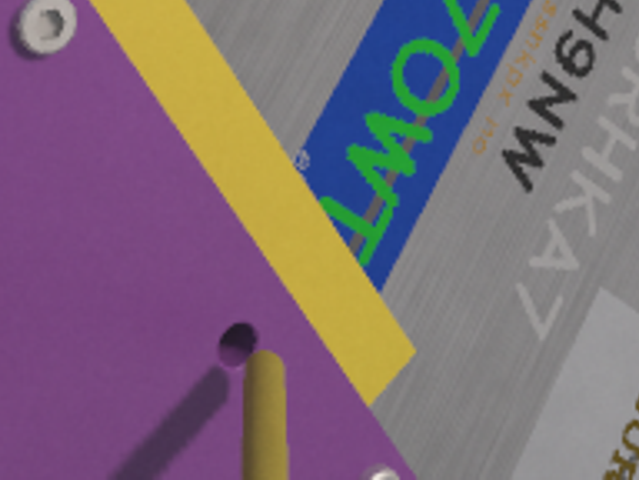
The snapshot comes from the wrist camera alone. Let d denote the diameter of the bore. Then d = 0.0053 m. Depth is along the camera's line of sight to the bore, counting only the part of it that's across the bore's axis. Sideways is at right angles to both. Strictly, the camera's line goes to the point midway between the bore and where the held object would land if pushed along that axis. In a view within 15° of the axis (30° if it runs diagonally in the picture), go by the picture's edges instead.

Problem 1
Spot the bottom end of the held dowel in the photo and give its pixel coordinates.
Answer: (264, 370)

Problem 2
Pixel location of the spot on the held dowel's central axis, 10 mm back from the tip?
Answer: (264, 423)

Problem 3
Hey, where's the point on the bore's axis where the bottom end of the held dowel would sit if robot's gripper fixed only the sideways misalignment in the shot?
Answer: (266, 374)

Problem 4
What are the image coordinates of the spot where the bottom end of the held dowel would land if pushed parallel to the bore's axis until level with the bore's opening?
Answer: (235, 342)

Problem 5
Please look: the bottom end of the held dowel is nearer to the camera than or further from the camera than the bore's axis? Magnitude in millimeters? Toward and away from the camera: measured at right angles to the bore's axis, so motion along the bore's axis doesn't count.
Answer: 0.6 mm nearer

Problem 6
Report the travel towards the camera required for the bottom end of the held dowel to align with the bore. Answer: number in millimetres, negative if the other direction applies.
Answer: -0.6

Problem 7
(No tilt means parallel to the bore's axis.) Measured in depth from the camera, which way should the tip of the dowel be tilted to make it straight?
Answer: Toward the camera

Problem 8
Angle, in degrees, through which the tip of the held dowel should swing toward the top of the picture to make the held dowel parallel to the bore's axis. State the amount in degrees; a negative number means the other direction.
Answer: -22
